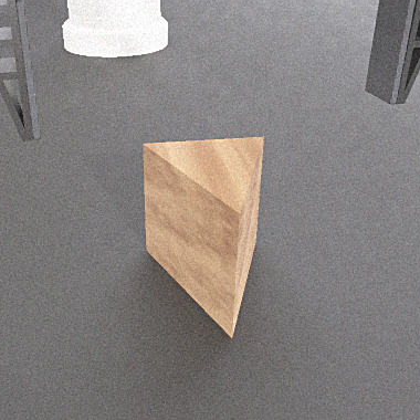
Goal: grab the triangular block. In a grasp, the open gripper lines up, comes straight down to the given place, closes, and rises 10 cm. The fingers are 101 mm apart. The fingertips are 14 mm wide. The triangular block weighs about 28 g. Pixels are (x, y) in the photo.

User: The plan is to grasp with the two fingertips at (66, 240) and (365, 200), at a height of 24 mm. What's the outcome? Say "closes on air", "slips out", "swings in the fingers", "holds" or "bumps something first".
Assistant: holds
